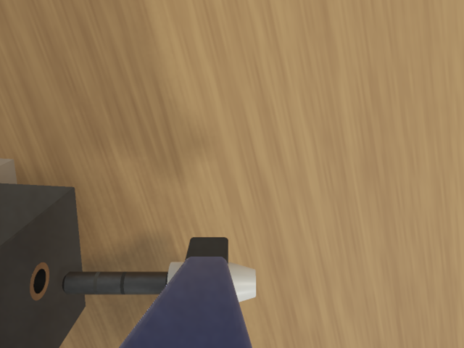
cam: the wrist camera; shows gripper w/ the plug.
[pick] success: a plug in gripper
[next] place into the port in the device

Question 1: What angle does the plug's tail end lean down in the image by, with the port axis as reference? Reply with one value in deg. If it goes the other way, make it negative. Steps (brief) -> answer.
Tip at (65,283)
50 mm back along its center line: (240,283)
If it were straight, that would be at (240,292)
The difference has a component of 9.8 px up in the image
At about 3.67 px/mm, that's 9.8 / 3.67 = 2.7 mm
Its tail end leans asin(2.7 / 50) = 3° that way, so its tip points down in the image
Answer: -3
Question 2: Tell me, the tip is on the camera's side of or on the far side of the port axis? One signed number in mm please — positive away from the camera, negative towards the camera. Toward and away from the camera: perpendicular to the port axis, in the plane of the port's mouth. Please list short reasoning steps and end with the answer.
Tip at (65,283), port at (39,281)
Gap along the axis ≈ 7.4 mm
Pushed straight in, it lands at (40,281)
Its miss has a component of 0.2 px away from the camera
Scale that way ≈ 1.7 px/mm
Offset = 0.2 / 1.7 = 0.1 mm
Answer: 0.1
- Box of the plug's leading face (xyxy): [62, 275, 68, 291]
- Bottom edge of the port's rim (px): (37,293)
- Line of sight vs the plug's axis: 67°
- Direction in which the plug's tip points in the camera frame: [-1.00, 0.00, 0.00]
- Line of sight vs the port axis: 64°
